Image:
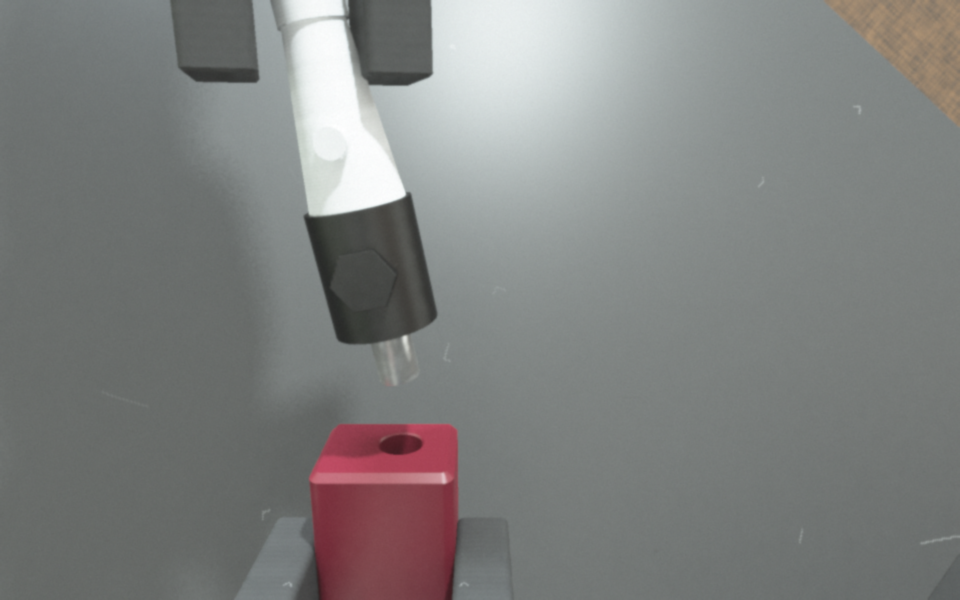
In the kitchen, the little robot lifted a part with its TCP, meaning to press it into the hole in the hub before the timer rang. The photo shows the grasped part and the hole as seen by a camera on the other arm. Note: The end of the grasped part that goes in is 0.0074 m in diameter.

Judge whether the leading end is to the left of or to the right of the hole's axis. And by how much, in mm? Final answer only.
0 mm
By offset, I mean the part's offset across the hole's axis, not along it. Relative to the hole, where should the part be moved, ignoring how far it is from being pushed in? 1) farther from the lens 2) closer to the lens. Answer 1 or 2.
1
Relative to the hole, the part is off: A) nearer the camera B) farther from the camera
A
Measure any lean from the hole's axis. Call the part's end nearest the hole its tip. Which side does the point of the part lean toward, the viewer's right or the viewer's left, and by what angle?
The viewer's right, 11°
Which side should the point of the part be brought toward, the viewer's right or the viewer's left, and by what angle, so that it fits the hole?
The viewer's left, 11°
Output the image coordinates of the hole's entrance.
[401, 443]
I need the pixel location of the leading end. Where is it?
[400, 377]
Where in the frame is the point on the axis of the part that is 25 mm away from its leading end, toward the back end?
[368, 246]
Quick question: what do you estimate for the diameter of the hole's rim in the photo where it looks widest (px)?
43 px
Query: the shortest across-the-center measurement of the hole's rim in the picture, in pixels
21 px
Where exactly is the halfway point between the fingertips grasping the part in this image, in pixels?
[309, 79]
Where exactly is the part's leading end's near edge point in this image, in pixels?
[400, 385]
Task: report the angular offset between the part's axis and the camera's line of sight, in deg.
68 deg
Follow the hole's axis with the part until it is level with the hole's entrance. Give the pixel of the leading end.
[403, 453]
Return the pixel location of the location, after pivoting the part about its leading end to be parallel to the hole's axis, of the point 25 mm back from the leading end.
[395, 242]
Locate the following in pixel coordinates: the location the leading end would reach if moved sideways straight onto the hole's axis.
[398, 369]
